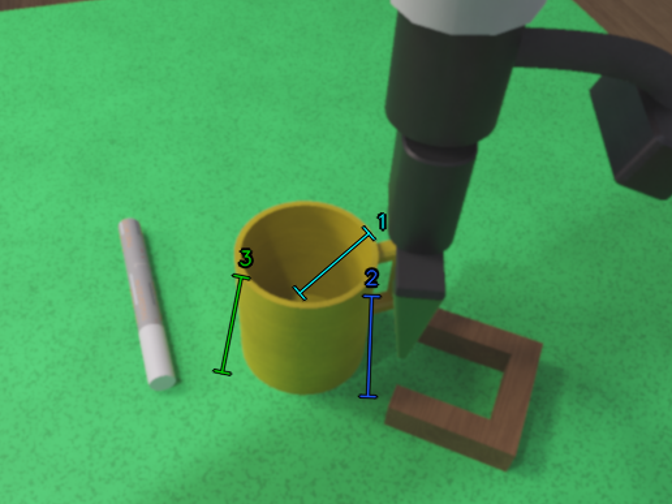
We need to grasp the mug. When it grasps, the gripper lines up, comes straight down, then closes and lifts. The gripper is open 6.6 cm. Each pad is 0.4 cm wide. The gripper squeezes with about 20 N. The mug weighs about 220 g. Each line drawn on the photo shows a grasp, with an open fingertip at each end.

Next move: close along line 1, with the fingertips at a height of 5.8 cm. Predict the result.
It's held firmly, and lifts cleanly.
